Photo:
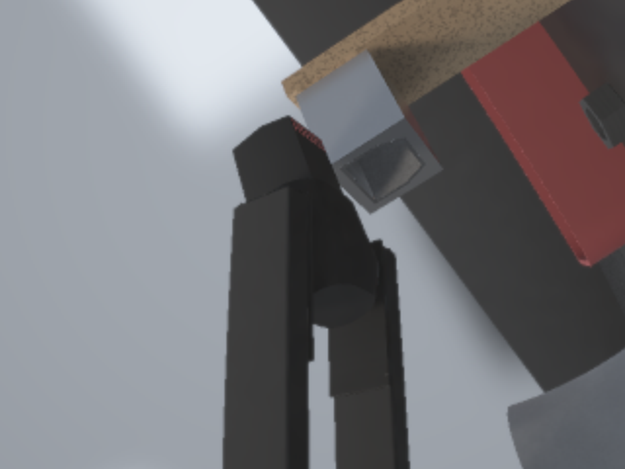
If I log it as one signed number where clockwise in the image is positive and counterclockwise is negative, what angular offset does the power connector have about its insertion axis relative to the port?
-7°
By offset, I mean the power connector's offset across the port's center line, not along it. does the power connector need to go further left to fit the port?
no
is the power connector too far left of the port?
yes
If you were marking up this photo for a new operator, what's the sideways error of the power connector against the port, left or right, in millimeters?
Left, 17.7 mm
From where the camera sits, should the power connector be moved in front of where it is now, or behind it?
behind
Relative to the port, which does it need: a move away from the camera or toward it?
away
